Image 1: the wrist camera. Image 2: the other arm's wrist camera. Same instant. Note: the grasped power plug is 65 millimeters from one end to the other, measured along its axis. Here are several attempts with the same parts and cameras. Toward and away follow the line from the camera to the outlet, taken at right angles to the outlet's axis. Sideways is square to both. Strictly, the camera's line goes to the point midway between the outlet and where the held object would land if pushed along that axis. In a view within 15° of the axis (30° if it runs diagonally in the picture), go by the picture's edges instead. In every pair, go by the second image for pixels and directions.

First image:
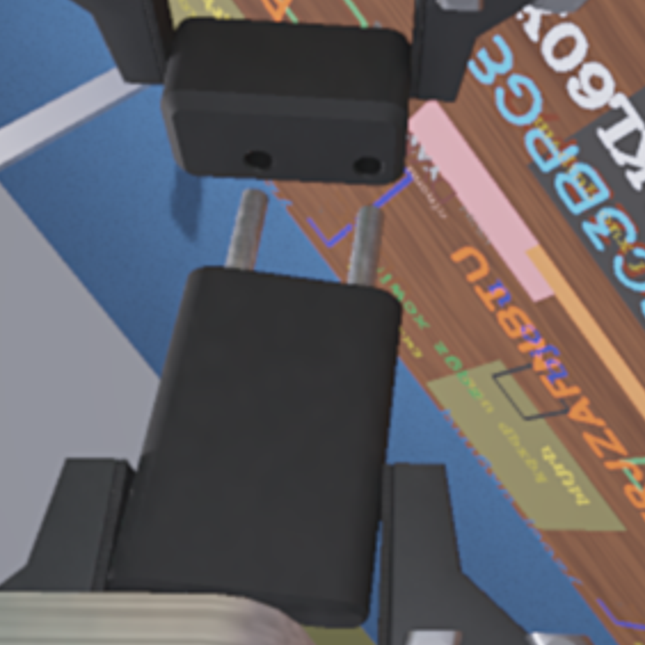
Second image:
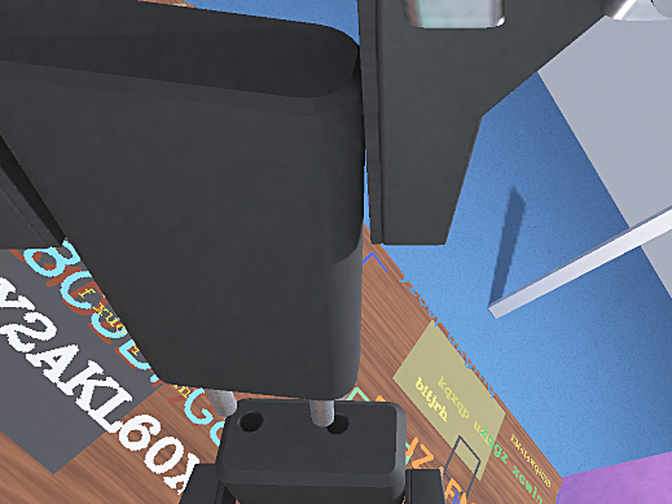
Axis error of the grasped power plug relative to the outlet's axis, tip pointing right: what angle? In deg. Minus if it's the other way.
-3.7

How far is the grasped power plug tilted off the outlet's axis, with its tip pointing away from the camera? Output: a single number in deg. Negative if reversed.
2.2

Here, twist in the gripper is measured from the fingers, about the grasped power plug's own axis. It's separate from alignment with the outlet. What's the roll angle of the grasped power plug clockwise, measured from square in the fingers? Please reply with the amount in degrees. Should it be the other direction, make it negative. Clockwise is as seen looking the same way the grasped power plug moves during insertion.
5.6

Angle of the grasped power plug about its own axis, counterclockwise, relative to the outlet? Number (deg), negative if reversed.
-2.9

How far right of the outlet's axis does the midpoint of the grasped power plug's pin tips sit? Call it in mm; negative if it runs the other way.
-3

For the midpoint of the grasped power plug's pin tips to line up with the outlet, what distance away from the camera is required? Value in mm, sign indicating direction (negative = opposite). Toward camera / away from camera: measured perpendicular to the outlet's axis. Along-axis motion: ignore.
3

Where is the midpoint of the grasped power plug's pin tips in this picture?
(274, 413)

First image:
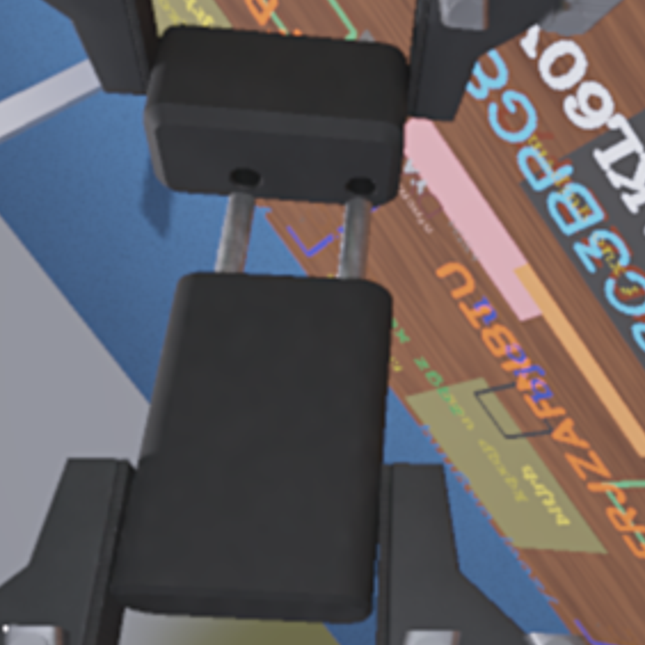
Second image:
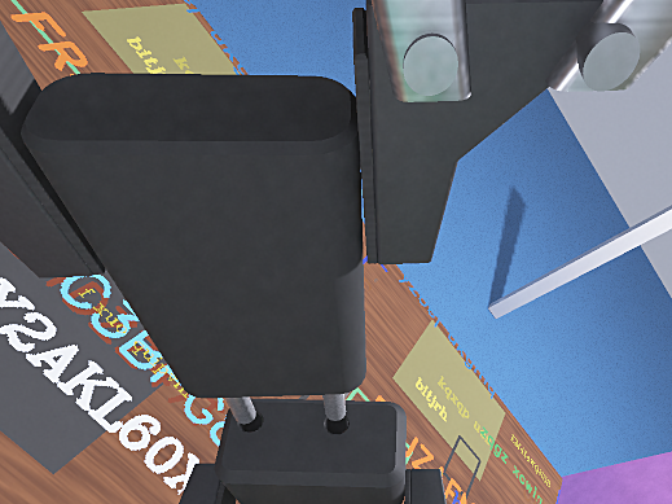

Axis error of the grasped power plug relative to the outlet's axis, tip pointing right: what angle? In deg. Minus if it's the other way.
-1.9

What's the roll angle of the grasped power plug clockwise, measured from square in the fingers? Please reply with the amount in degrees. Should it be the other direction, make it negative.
0.0

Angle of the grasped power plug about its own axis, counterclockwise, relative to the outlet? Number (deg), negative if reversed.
4.9

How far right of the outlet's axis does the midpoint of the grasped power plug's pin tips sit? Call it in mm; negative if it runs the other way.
0

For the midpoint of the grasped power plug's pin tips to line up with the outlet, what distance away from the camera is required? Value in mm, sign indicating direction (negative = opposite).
0

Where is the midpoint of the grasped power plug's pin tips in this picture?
(291, 414)

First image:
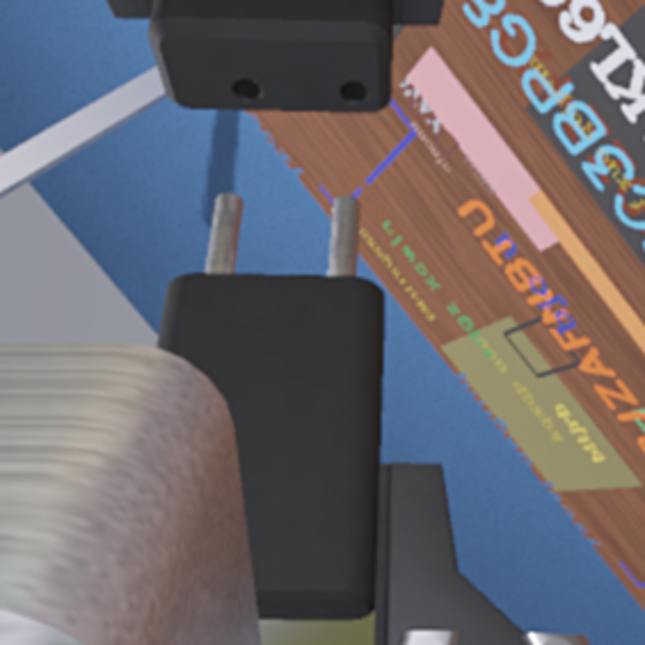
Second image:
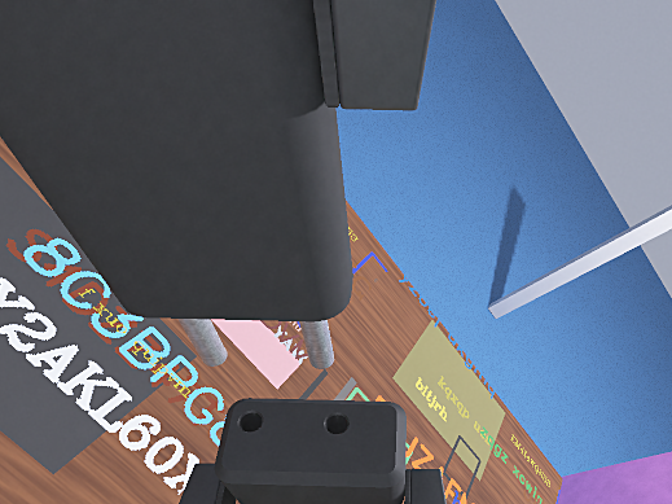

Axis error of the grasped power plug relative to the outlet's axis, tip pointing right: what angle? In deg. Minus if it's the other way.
0.0

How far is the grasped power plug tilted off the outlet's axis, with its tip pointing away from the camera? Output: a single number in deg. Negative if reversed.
0.0

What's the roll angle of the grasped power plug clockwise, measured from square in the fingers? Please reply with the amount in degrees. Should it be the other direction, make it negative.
0.0

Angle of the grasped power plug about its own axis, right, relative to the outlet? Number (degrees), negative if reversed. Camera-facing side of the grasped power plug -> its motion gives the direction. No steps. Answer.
0.0

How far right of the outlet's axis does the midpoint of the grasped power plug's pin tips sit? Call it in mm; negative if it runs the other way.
0

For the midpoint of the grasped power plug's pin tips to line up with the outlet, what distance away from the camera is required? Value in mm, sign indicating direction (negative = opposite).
0

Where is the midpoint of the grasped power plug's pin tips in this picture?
(268, 359)

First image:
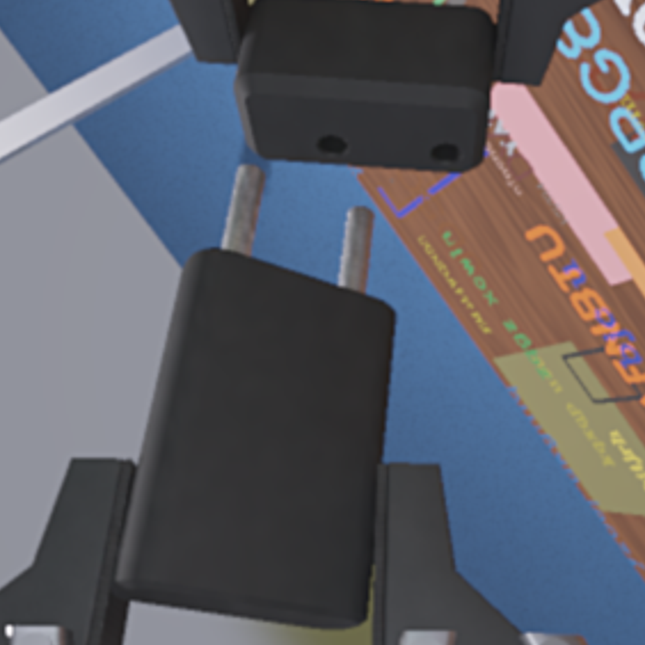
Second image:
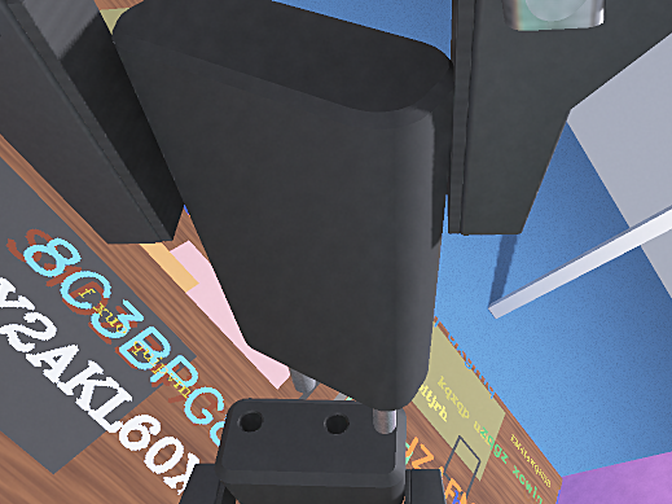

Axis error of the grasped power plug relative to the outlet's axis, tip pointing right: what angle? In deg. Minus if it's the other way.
0.0

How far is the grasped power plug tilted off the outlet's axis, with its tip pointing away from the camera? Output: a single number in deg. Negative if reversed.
0.0

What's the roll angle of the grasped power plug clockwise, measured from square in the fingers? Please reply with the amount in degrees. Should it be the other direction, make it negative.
27.4

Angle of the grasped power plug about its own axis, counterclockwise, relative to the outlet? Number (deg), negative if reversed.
-27.5

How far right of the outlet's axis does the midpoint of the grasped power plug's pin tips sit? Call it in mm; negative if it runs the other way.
11

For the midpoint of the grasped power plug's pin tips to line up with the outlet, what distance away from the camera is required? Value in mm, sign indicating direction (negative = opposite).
5

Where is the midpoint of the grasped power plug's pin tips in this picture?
(344, 404)

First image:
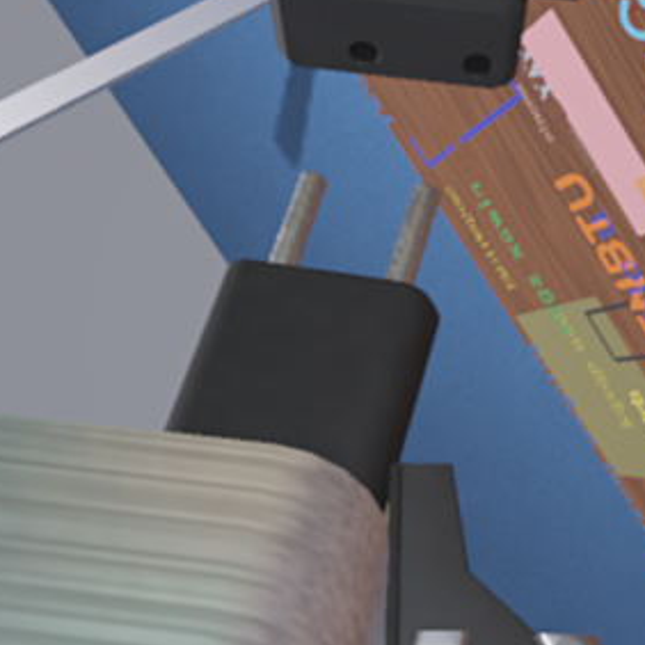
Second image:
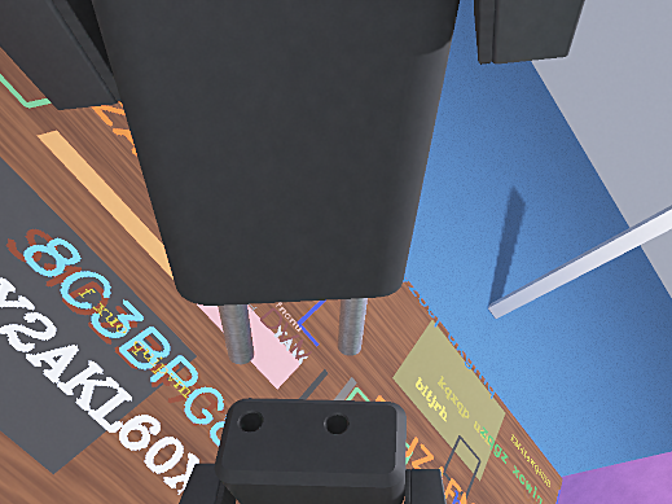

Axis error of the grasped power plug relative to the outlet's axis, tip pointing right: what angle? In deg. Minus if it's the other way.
-9.2

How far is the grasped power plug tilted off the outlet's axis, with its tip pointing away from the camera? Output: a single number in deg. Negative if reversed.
-1.3

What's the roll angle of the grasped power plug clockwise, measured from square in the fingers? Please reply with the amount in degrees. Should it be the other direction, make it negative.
-15.1

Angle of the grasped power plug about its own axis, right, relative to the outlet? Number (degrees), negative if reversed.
13.8

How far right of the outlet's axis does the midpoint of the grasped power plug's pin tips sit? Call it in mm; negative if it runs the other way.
5

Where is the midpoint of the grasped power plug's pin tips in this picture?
(296, 352)

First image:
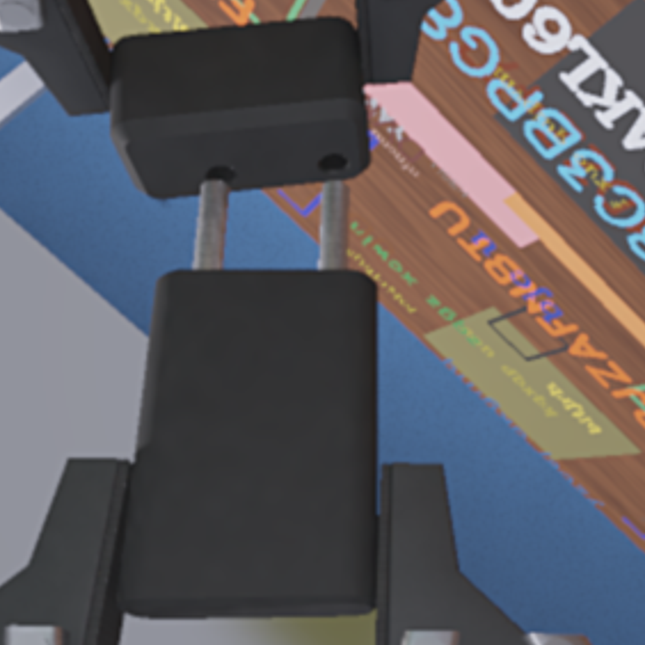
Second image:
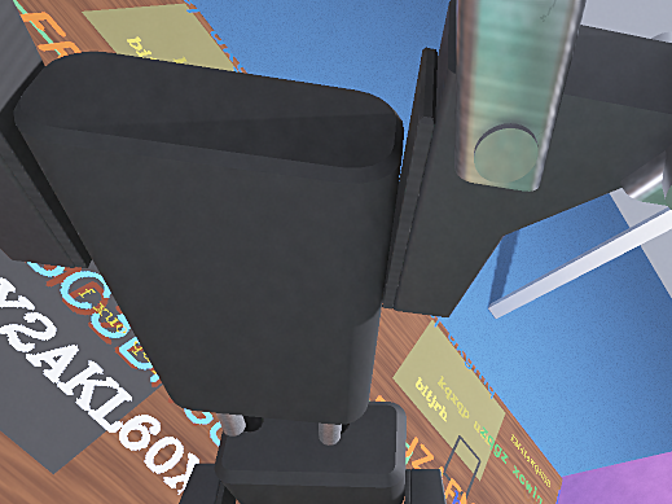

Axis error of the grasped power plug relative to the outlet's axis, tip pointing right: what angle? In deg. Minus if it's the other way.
-5.7

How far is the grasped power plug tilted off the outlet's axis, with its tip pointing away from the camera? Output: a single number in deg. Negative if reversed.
3.2

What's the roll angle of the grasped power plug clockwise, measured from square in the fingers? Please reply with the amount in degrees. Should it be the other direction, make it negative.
0.3

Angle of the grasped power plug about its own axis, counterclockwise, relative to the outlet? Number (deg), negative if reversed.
-1.4

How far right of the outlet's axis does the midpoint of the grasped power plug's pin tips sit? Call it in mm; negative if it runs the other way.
-3

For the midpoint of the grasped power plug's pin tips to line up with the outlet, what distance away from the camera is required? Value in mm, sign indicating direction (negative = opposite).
5

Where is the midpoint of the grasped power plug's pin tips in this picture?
(282, 431)
